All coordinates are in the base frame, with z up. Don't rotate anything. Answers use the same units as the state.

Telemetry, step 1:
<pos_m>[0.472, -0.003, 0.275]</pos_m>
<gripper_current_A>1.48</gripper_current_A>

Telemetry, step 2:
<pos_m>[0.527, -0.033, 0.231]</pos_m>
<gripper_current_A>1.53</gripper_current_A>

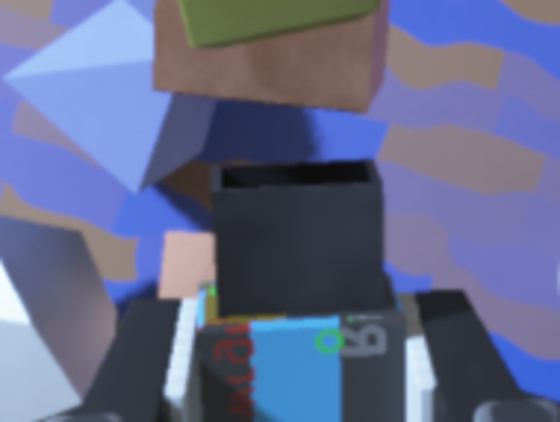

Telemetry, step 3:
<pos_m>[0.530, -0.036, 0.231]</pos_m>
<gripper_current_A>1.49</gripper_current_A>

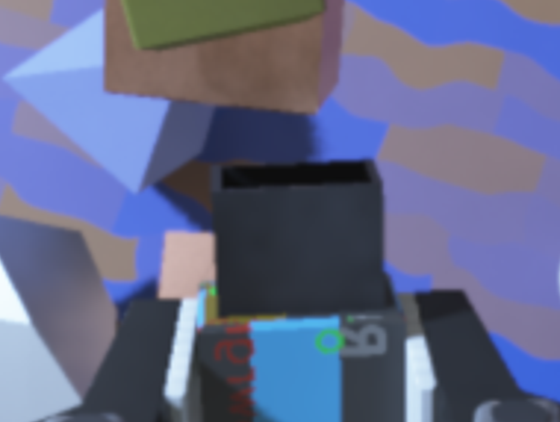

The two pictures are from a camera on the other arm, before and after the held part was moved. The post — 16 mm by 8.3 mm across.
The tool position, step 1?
[0.472, -0.003, 0.275]
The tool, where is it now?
[0.530, -0.036, 0.231]
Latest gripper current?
1.49 A
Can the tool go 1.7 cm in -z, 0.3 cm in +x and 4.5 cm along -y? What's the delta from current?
[0.003, -0.045, -0.017]
